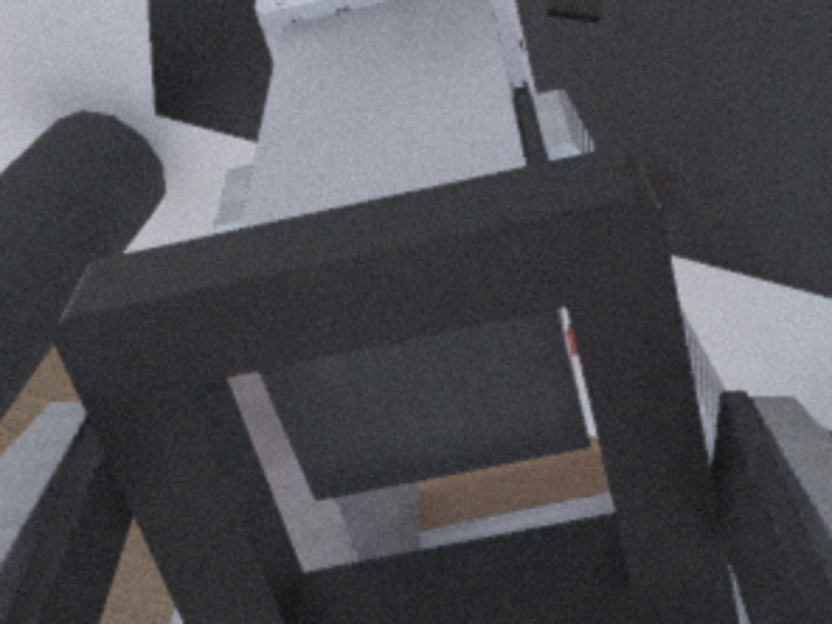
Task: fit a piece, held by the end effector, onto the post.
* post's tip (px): (418, 375)
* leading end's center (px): (419, 420)
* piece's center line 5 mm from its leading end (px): (420, 482)
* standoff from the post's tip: 3.9 mm
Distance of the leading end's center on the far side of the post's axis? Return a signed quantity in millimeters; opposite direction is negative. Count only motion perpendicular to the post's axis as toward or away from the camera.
0.0
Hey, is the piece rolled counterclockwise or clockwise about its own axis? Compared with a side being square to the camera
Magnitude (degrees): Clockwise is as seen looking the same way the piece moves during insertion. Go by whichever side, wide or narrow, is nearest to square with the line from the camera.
13.3 degrees counterclockwise
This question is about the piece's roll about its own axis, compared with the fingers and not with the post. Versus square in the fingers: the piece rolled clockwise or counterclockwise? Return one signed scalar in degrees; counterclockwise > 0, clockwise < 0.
+13.5
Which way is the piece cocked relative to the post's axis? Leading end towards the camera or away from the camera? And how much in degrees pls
5.3 degrees away
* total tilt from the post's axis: 5.3 degrees
